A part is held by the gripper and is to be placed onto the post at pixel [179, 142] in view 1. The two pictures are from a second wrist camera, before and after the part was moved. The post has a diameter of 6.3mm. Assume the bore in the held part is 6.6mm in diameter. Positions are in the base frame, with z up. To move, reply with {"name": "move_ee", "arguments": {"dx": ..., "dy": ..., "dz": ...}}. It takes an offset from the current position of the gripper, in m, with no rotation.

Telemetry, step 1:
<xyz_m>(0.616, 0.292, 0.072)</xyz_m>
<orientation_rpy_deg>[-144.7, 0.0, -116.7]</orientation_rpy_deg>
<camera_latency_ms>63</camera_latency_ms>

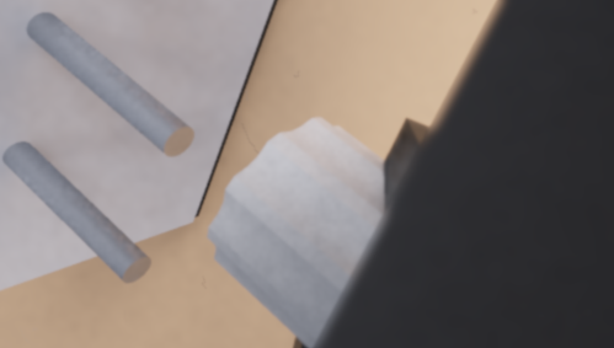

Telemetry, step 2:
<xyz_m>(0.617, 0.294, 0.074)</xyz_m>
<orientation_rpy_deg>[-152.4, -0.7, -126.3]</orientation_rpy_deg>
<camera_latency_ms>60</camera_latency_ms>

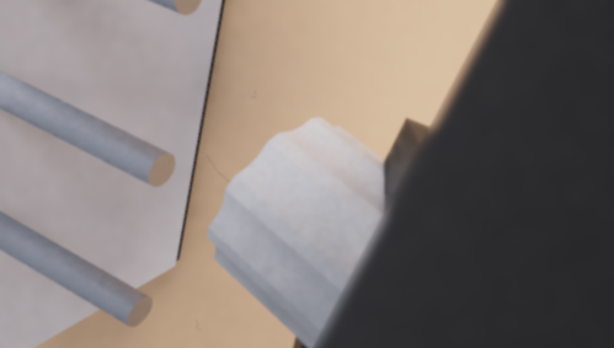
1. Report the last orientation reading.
[-152.4, -0.7, -126.3]
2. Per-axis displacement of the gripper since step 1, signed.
(0.001, 0.002, 0.002)
